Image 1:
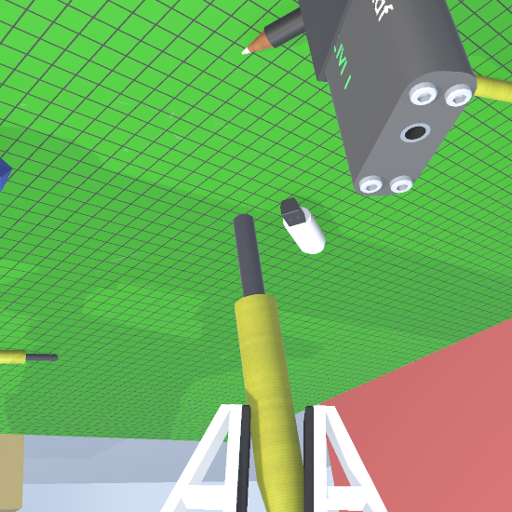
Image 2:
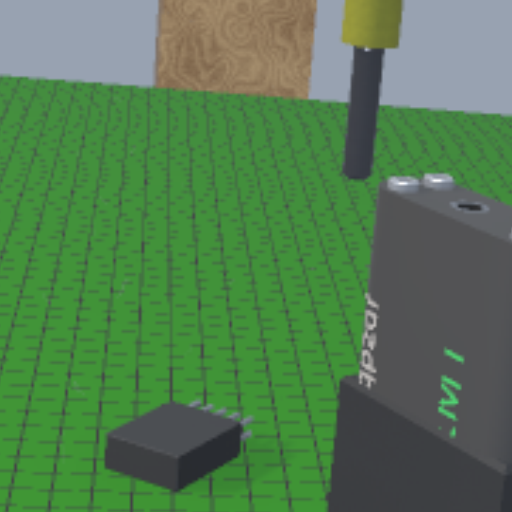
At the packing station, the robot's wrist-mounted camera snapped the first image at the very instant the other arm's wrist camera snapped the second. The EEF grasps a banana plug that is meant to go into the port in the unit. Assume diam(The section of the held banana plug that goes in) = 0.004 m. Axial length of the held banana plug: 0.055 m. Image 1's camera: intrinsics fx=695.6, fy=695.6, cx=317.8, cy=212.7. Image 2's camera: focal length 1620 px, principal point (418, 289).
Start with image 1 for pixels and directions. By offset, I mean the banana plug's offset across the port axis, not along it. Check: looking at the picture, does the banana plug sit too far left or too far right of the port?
Too far left

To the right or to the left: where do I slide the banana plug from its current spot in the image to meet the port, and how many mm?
To the right, 36.4 mm
